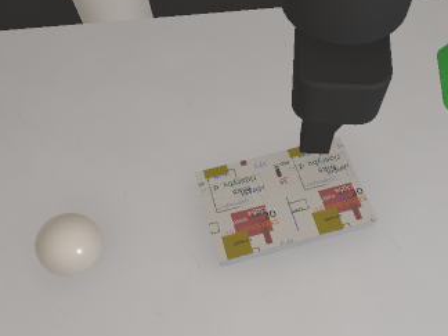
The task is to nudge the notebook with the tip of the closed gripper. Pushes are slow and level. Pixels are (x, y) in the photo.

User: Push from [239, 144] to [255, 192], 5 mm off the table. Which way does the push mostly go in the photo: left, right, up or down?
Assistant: down

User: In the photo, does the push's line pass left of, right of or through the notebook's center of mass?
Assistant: Left of it

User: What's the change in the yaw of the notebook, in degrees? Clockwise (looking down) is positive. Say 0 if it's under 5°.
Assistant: -17
